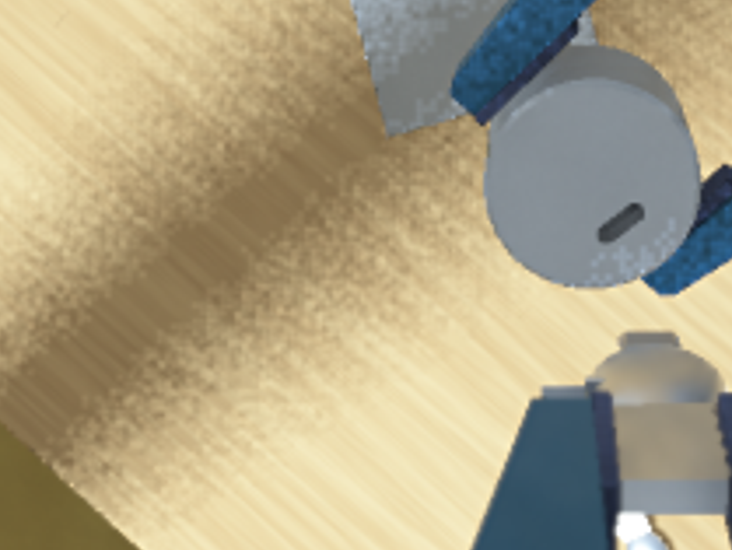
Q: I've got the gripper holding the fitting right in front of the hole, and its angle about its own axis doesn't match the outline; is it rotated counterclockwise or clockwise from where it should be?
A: It's rotated 37.8° clockwise from where it should be.
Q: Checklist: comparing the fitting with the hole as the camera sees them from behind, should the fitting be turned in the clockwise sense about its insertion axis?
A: No
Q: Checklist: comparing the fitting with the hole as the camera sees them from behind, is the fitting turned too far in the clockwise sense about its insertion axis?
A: Yes
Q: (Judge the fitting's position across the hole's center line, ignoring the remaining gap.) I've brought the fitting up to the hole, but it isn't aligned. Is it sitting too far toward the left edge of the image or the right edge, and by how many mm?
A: The right edge, 1.0 mm
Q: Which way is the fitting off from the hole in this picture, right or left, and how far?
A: Right, 1.0 mm
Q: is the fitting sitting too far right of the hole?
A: yes
